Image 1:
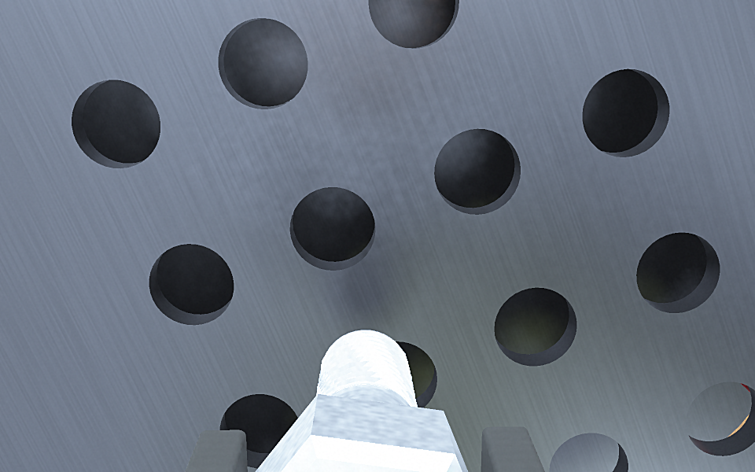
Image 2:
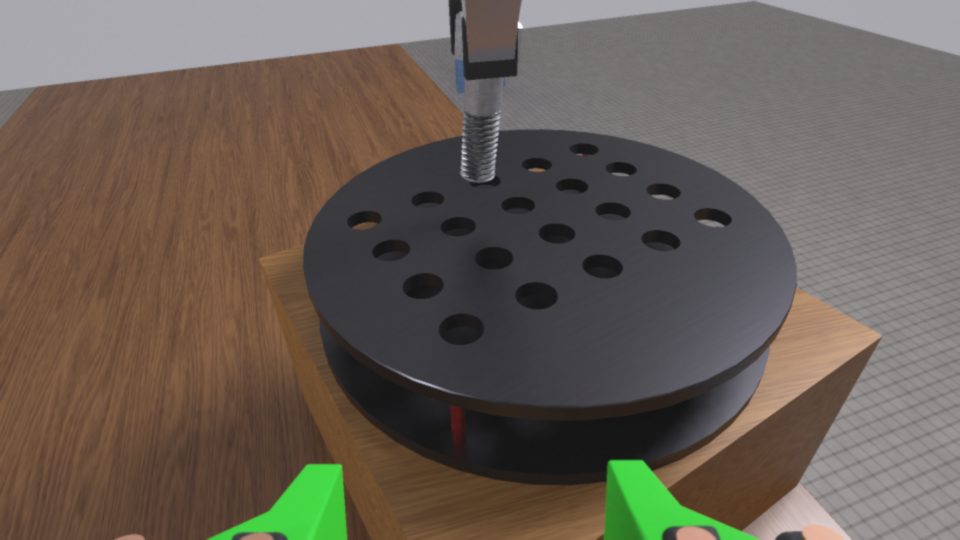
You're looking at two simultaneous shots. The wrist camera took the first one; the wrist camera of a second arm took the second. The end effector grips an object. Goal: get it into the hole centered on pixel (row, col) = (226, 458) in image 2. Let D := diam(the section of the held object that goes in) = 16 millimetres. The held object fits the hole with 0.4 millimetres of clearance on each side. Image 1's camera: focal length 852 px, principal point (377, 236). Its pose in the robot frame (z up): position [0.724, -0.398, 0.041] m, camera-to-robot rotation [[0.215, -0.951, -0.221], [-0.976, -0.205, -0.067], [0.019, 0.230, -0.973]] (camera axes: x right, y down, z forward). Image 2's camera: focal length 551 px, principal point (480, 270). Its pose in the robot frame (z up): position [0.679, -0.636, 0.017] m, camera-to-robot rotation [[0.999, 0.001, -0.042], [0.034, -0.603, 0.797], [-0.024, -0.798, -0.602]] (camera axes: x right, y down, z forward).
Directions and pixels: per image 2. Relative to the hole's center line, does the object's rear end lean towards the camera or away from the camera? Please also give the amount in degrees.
1° away
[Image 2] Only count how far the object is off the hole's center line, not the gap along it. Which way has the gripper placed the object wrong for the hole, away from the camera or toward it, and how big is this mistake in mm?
Away from the camera, 7.9 mm.
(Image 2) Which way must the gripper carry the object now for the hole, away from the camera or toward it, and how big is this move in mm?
Toward the camera, 7.9 mm.
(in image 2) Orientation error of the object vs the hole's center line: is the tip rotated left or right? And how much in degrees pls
5° left
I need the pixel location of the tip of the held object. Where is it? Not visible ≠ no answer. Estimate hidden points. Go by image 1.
(365, 371)
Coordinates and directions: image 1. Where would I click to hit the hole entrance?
(396, 380)
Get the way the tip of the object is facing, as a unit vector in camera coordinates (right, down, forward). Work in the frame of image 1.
[-0.02, -0.14, 0.99]
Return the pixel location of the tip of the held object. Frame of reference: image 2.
(477, 175)
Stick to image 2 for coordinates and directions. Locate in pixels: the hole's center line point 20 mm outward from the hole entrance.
(456, 188)
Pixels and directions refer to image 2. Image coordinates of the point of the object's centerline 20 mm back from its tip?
(480, 133)
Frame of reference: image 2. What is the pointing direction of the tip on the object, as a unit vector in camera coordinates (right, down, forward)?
[-0.07, 0.81, 0.58]
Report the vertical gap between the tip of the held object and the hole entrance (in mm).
21.7
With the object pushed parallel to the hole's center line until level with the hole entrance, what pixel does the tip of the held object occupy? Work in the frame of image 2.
(478, 216)
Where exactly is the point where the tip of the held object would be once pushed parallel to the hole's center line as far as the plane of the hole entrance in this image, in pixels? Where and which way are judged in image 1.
(364, 330)
